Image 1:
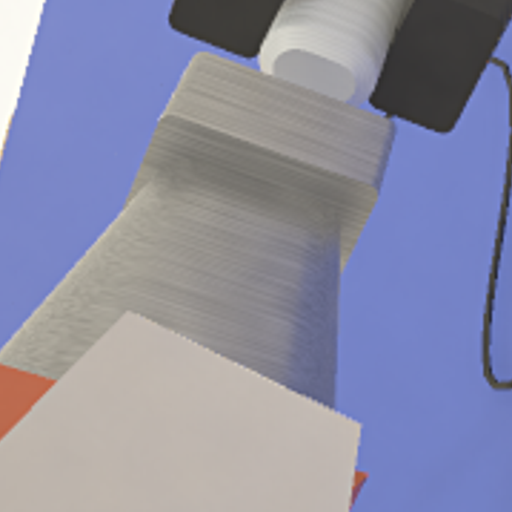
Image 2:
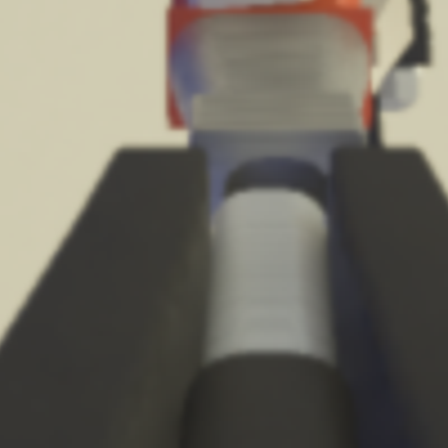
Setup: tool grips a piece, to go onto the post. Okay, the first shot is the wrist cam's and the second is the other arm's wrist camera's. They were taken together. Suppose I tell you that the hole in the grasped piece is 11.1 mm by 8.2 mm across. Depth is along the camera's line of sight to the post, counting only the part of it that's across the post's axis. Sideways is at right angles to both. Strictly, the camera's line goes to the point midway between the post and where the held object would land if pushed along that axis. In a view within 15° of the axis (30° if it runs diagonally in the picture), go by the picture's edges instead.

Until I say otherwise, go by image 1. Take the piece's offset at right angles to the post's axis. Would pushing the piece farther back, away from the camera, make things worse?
Yes

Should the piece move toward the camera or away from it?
toward

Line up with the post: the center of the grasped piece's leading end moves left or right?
right

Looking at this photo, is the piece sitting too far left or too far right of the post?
It's sitting too far left.

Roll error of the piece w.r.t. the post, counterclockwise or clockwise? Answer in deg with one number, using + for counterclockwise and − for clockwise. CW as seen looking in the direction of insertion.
0

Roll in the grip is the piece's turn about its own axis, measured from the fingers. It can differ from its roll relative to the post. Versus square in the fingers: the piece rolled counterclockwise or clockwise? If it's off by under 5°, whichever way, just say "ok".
counterclockwise

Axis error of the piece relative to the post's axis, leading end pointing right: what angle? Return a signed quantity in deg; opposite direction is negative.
-1
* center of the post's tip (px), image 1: (314, 77)
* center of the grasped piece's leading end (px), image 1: (271, 151)
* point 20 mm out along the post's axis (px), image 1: (260, 202)
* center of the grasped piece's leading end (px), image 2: (277, 194)
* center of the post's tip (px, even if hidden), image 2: (268, 222)
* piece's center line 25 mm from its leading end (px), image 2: (271, 111)
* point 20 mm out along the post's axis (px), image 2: (268, 148)
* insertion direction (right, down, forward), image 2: [0.00, 0.35, -0.94]
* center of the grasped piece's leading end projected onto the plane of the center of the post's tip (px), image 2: (277, 237)
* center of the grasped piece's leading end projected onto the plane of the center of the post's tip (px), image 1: (299, 87)

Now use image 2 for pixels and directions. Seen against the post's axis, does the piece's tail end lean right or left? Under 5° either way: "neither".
neither
